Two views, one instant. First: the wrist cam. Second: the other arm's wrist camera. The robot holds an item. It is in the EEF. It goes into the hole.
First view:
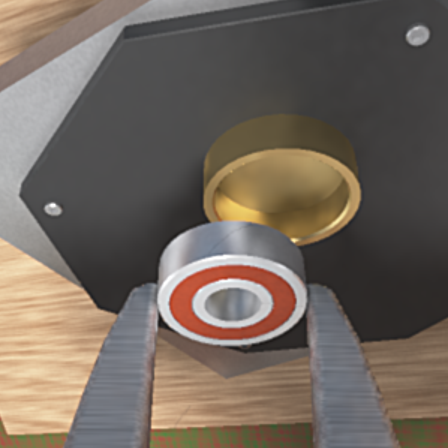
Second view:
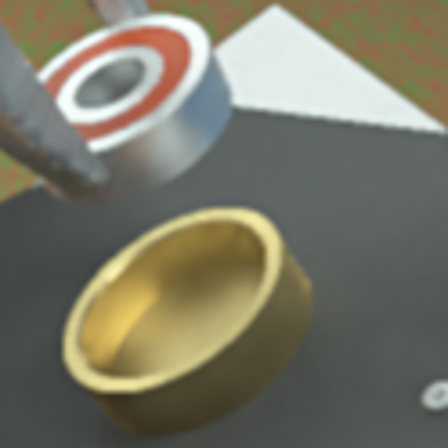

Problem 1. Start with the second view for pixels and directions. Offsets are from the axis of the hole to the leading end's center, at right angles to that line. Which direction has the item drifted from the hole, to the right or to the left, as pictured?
It has drifted to the right.

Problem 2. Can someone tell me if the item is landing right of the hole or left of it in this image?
It's landing right of it.

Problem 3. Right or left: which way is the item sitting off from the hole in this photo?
right

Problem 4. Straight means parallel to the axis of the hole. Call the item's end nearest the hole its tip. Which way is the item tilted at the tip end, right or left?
Left

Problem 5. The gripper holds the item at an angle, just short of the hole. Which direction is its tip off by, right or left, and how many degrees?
Left, 5 degrees

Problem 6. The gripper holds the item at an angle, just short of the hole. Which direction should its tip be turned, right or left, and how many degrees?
Right, 5 degrees

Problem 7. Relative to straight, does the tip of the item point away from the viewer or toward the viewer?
away

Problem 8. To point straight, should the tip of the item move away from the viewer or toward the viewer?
toward

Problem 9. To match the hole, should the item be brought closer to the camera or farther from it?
Closer

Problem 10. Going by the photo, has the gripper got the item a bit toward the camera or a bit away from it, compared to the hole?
A bit away from the camera, 7 mm.

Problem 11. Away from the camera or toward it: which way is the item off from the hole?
away
